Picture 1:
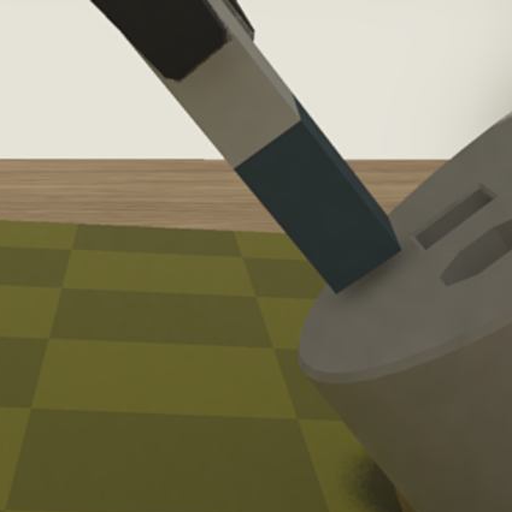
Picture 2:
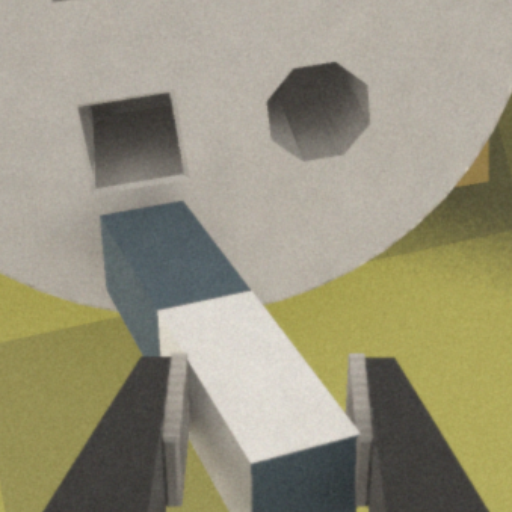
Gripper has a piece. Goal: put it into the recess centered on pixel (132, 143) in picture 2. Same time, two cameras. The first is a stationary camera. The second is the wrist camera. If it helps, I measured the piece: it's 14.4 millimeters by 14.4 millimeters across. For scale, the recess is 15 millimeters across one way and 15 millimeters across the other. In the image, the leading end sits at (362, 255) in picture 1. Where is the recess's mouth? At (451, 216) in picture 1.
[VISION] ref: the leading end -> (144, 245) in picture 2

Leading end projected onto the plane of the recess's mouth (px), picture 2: (142, 233)
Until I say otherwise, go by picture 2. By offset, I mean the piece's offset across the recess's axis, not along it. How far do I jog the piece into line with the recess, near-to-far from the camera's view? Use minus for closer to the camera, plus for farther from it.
-17 mm
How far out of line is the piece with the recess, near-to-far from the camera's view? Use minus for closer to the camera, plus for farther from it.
+17 mm
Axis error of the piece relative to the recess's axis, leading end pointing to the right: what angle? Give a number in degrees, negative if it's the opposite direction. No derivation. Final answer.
-14
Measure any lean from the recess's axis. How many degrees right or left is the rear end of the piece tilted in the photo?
14° right.
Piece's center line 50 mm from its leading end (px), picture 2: (251, 410)
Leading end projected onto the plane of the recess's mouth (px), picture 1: (375, 271)
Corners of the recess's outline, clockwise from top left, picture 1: (412, 234), (477, 185), (493, 197), (424, 249)
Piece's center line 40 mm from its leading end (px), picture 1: (235, 94)
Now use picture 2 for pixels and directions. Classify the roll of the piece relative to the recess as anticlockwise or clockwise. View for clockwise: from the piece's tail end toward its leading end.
Clockwise
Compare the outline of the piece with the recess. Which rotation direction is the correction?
Counterclockwise
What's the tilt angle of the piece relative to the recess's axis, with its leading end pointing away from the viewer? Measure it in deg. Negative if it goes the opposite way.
1
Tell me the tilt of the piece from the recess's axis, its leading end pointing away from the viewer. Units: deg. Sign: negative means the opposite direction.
1
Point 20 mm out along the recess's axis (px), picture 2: (138, 200)
